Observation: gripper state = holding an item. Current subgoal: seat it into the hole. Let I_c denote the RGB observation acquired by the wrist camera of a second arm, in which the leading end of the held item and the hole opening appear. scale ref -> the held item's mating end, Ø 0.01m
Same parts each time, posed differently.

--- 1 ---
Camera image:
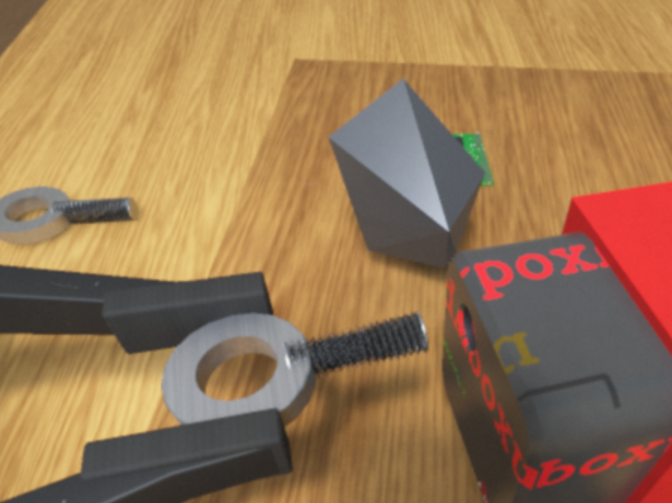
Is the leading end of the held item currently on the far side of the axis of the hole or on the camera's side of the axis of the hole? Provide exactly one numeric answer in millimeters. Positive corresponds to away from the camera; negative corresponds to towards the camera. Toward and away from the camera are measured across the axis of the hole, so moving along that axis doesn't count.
-1.4
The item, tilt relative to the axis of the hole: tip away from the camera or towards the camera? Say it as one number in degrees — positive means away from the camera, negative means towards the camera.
-1
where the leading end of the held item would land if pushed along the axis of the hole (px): (467, 322)
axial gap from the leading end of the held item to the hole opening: 10.7 mm

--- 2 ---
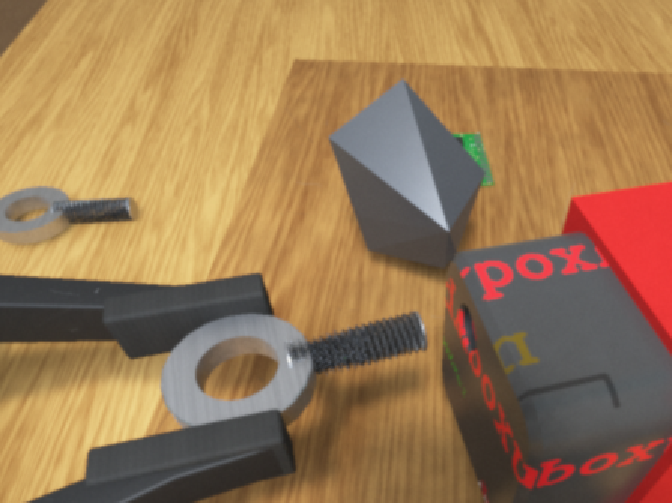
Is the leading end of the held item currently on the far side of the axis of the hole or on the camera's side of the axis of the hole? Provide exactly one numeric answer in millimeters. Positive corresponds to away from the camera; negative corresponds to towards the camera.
0.6
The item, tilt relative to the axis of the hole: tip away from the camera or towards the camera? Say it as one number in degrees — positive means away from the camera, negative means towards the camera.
2
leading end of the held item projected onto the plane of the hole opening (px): (465, 322)
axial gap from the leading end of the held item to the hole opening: 10.6 mm

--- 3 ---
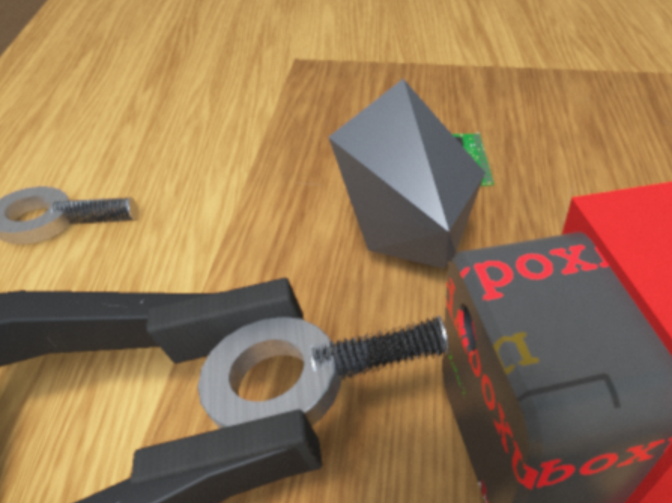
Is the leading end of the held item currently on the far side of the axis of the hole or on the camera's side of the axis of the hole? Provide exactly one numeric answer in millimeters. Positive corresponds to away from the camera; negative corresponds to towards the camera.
0.1
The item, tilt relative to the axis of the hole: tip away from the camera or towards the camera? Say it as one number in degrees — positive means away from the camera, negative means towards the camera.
-7
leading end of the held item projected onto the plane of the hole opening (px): (467, 330)
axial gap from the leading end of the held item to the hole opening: 5.6 mm

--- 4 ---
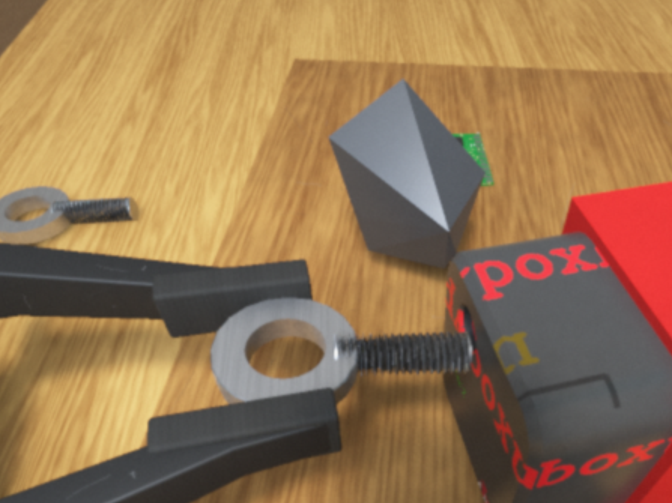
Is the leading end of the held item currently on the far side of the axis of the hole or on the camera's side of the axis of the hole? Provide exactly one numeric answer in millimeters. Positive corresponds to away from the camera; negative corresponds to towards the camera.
-0.5
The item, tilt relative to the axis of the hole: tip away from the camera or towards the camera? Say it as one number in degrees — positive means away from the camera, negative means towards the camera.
-1
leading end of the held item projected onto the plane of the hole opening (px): (472, 351)
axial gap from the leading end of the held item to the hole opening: 1.1 mm

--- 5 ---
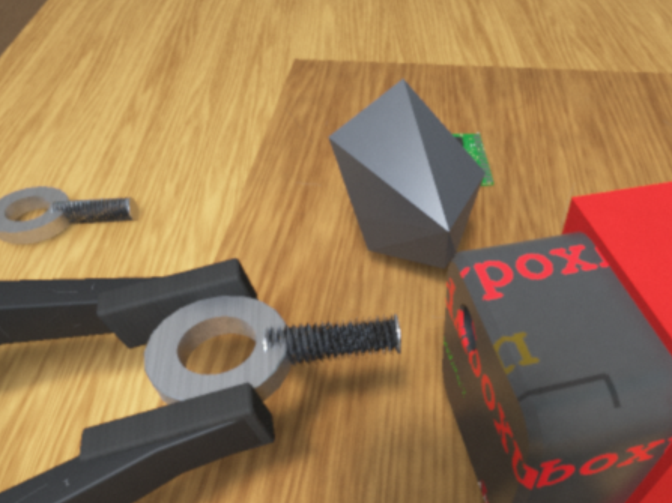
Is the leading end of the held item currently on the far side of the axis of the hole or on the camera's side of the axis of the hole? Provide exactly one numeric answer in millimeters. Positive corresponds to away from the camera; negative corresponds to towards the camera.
4.8
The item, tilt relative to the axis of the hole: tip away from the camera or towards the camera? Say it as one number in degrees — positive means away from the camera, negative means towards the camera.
-3
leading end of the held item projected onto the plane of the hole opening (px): (460, 321)
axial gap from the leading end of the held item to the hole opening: 15.2 mm

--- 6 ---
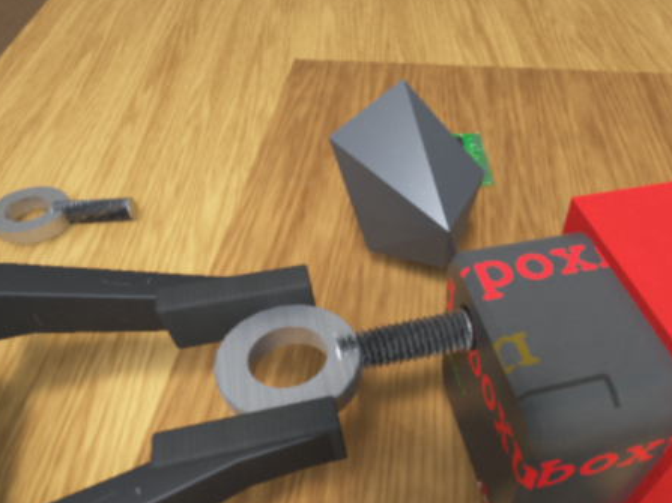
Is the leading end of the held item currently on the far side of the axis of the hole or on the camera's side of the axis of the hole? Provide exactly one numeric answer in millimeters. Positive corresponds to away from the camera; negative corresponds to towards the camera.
0.0
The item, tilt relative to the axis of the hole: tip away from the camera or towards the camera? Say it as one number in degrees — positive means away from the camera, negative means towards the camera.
0
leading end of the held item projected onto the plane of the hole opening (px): (467, 329)
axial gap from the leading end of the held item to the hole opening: 0.2 mm

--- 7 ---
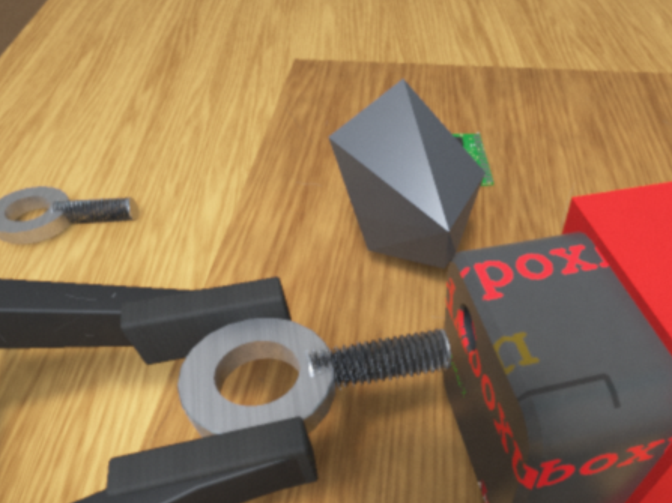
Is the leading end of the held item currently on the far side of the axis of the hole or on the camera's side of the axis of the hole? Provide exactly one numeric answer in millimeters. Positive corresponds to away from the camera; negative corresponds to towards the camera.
-2.5
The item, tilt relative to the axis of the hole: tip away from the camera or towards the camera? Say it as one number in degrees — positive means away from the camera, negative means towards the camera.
2
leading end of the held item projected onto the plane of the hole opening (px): (472, 343)
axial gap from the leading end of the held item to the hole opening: 6.6 mm

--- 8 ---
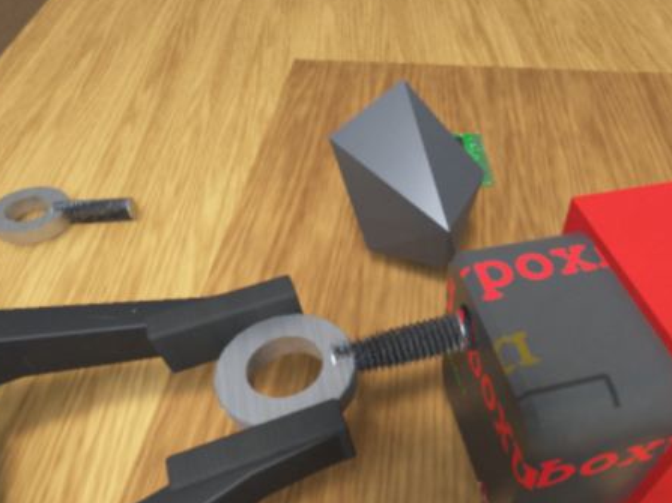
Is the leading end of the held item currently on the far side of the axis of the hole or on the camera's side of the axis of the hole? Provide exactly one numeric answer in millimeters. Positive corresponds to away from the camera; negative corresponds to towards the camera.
1.4
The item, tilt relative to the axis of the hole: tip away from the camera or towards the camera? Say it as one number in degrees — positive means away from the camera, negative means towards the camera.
-2
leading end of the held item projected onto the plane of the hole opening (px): (465, 330)
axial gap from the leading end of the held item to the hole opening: 1.3 mm
